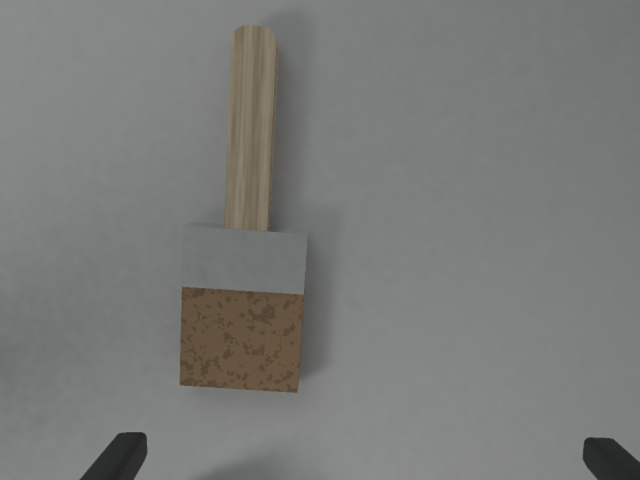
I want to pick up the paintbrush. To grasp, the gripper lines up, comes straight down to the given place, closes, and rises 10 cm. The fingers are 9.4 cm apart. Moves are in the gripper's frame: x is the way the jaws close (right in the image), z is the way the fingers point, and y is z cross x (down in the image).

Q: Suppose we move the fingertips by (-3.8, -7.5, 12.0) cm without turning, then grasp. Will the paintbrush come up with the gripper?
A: Yes.

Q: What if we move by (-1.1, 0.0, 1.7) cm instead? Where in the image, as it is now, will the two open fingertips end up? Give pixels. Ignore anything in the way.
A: (123, 407) and (504, 411)
